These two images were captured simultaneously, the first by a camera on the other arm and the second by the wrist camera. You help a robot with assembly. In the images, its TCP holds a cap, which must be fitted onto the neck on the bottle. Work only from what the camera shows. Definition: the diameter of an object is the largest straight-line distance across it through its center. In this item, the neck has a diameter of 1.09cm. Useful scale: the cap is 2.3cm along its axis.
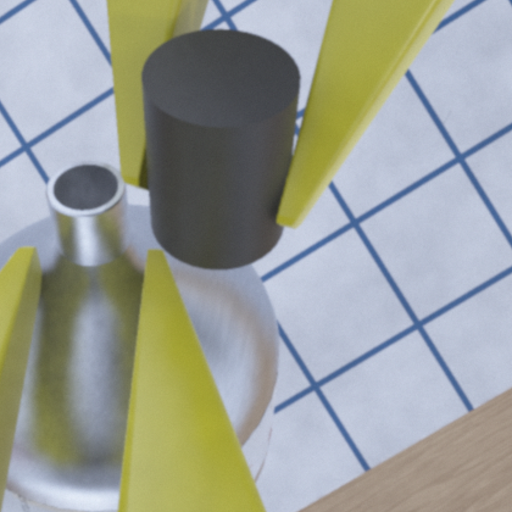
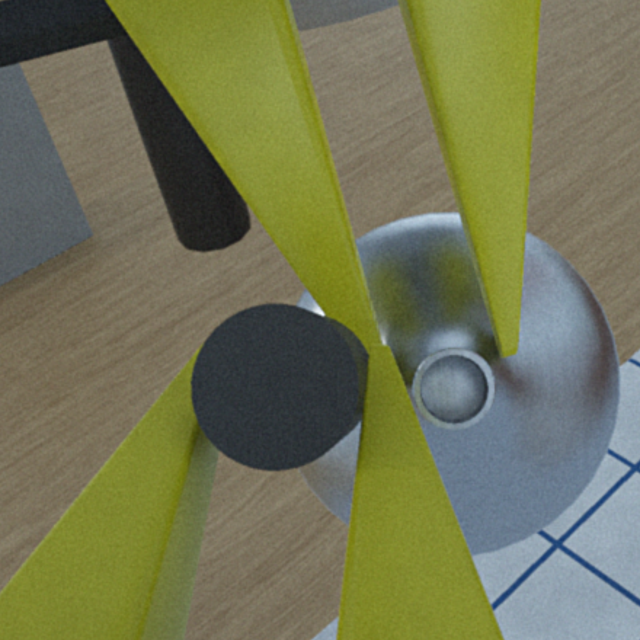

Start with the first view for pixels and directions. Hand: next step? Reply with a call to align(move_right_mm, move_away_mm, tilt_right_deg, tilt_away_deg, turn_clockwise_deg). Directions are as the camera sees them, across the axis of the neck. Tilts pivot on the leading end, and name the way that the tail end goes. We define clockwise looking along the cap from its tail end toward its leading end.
align(-17.2, 8.5, -1, 0, 0)
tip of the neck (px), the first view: [85, 186]
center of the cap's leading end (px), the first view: [217, 219]
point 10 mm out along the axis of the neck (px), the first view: [77, 131]
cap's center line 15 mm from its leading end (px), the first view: [219, 133]
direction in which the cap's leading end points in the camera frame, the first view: [-0.03, 0.68, 0.74]
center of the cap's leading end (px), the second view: [305, 381]
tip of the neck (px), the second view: [454, 389]
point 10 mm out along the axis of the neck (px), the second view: [456, 391]
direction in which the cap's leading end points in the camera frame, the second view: [-0.02, 0.05, 1.00]
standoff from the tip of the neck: 0.6 mm
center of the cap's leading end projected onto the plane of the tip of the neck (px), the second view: [306, 381]
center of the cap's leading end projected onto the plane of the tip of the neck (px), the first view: [217, 222]
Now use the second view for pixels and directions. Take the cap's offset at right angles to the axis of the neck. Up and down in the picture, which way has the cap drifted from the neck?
Up
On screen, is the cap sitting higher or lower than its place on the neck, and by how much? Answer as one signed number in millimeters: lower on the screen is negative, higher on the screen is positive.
+1.1 mm
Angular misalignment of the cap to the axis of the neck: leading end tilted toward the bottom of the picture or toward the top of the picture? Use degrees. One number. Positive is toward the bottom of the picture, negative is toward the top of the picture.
0
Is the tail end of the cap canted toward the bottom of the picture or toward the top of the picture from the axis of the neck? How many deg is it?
0°
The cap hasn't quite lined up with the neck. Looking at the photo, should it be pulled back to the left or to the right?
It should be pulled back to the right.
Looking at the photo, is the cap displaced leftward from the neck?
Yes
